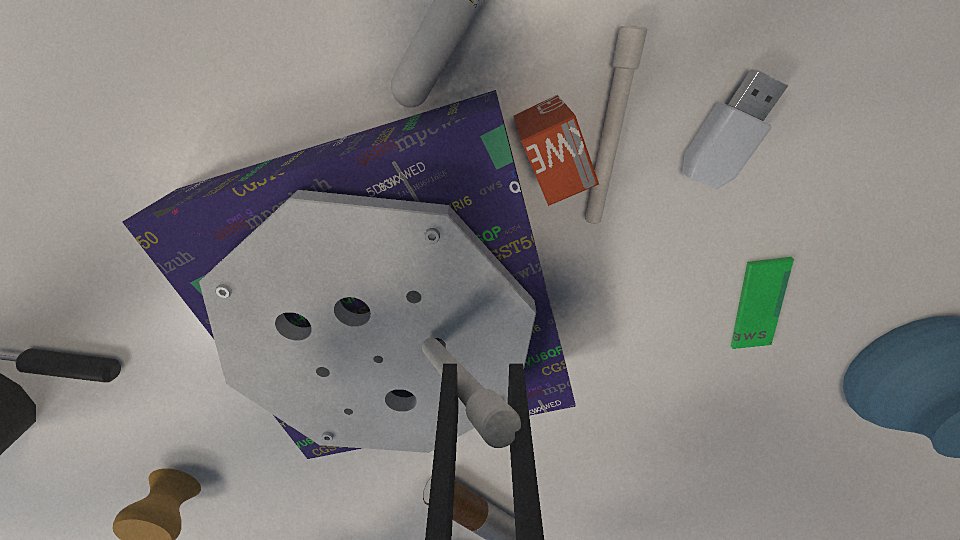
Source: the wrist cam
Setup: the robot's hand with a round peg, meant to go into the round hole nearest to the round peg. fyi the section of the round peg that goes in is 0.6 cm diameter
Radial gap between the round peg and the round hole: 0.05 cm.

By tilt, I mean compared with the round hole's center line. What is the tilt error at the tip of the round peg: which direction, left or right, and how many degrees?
Left, 15°

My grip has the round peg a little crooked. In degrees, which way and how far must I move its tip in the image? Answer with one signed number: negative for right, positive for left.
-15°

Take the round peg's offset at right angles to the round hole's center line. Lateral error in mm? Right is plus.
-2 mm

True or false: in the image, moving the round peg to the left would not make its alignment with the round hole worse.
False

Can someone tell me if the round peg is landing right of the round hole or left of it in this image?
It's landing left of it.

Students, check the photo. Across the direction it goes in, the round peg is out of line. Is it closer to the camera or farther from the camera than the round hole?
Closer

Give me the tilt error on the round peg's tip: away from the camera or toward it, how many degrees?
Away from the camera, 29°
